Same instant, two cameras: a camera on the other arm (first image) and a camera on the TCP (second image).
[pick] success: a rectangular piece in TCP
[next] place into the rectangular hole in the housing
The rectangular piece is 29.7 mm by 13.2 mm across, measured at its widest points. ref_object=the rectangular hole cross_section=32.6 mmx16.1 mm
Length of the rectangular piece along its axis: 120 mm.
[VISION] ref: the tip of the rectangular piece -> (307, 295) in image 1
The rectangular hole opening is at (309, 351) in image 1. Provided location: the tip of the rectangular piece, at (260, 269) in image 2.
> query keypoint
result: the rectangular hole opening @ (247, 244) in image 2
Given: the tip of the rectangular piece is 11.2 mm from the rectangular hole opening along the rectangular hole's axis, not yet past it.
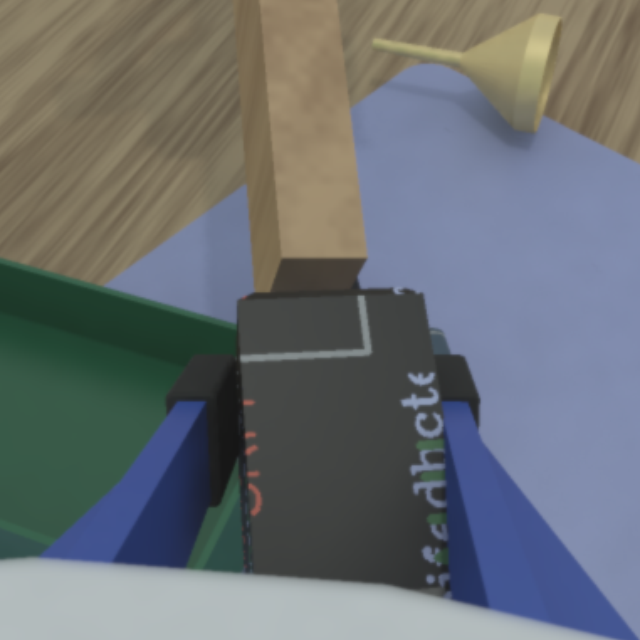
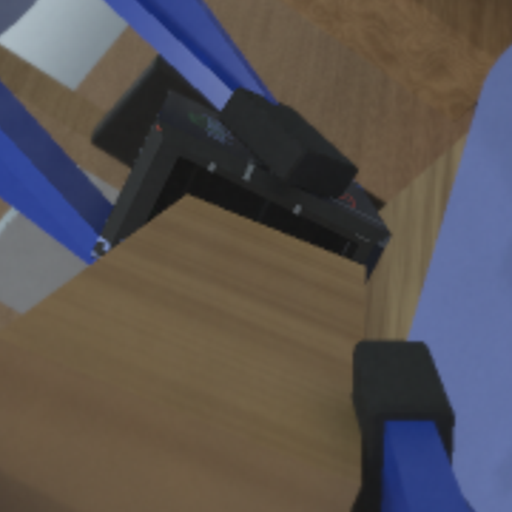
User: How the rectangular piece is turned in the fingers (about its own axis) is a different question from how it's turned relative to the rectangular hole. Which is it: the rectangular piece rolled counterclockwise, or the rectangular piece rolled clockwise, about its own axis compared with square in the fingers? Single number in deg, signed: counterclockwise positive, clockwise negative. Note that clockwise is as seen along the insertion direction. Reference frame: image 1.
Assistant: -21
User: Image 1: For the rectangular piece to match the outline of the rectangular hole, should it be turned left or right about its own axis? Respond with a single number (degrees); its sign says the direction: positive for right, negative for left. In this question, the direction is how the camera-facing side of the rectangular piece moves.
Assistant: -5
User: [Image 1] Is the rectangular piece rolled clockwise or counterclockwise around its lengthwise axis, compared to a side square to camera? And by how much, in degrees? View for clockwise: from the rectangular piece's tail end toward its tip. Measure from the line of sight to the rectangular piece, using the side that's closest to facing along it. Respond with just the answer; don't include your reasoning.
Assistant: 12 degrees counterclockwise
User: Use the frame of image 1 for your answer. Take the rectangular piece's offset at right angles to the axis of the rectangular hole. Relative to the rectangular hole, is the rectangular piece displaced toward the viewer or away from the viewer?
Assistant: Away from the viewer
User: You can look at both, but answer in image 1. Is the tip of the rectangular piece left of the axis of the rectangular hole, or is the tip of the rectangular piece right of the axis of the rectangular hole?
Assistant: right
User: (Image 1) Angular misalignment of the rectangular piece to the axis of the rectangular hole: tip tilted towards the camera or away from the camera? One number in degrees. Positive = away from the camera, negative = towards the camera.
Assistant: +6
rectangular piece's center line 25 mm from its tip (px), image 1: (295, 163)
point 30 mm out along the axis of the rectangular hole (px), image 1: (293, 192)
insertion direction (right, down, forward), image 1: [0.12, 0.90, -0.43]
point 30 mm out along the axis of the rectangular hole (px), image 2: (250, 281)
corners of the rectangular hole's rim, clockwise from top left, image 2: (178, 155), (359, 244), (314, 330), (135, 243)
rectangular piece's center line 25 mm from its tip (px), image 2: (247, 294)
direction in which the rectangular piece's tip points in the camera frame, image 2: [0.09, -0.15, 0.98]
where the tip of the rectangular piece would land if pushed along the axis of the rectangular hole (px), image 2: (258, 256)
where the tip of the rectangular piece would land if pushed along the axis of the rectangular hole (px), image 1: (314, 357)
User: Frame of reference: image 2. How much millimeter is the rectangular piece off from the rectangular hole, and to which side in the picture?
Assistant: 1.9 mm to the right
